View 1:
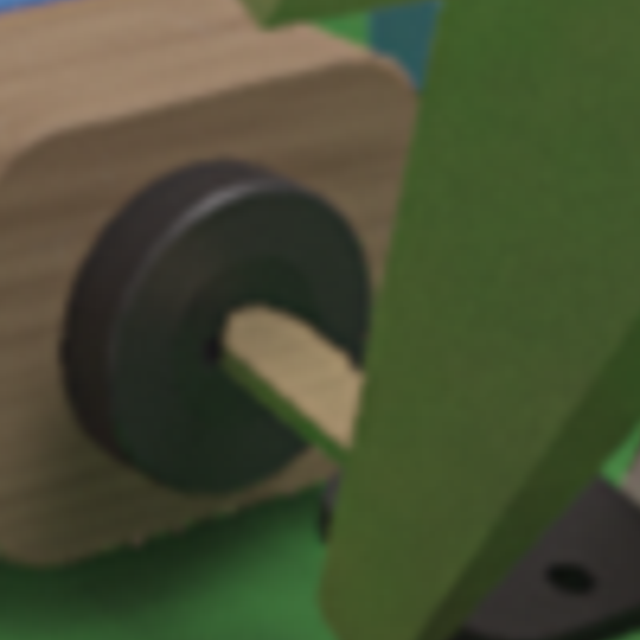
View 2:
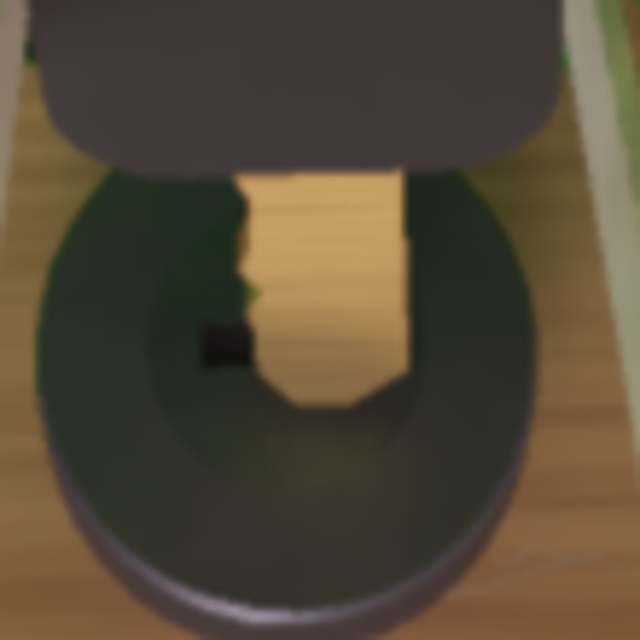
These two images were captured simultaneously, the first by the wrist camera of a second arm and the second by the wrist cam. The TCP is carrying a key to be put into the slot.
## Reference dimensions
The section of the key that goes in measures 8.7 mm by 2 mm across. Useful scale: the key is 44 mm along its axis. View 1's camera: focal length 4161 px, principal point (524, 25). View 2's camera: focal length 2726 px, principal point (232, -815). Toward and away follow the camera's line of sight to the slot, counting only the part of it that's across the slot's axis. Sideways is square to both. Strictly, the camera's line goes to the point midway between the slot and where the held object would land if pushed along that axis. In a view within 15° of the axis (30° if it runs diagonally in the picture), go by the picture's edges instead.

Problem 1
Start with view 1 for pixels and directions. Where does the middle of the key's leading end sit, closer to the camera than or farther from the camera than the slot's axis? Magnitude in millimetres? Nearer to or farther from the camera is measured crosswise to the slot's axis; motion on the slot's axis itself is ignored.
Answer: 3.1 mm closer
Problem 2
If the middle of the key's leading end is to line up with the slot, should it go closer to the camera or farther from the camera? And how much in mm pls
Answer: 3.1 mm farther
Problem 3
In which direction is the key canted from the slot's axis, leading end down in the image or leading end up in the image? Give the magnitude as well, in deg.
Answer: 9.9° up
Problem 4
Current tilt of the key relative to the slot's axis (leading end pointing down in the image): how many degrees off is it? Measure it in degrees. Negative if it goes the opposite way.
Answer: -9.9
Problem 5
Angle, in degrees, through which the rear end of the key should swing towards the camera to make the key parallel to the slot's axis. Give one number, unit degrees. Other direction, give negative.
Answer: 9.6
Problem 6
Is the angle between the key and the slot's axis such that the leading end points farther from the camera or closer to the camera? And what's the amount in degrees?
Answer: 9.6° closer
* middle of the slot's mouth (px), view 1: (246, 342)
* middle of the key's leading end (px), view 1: (243, 322)
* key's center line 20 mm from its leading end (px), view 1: (402, 456)
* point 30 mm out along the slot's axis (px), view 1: (485, 468)
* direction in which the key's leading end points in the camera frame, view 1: [-0.65, -0.47, 0.60]
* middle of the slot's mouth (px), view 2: (286, 342)
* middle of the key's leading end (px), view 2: (323, 385)
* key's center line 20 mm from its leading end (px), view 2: (307, 152)
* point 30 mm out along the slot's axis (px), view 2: (286, 122)
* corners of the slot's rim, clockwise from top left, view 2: (200, 322), (370, 316), (373, 362), (201, 368)
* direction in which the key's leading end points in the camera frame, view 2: [0.06, 0.81, 0.59]
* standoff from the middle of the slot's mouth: 2.0 mm
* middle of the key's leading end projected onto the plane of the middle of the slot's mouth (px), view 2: (323, 397)
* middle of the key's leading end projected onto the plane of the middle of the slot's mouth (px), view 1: (228, 314)
